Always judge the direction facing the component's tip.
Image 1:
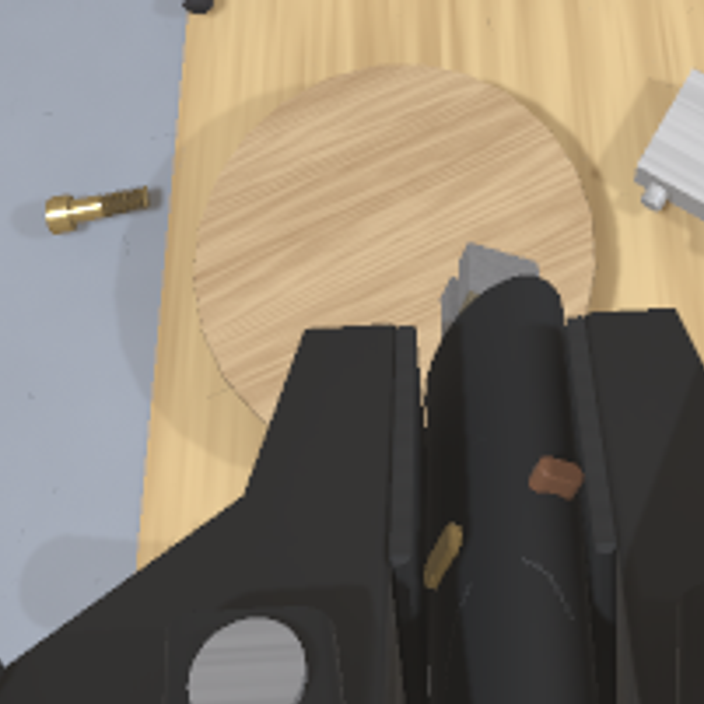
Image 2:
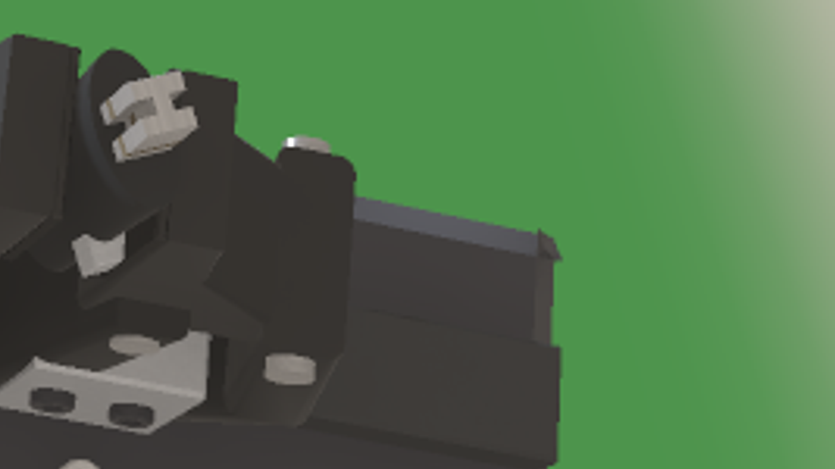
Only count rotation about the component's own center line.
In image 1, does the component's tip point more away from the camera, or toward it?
Away
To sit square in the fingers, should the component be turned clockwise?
Yes
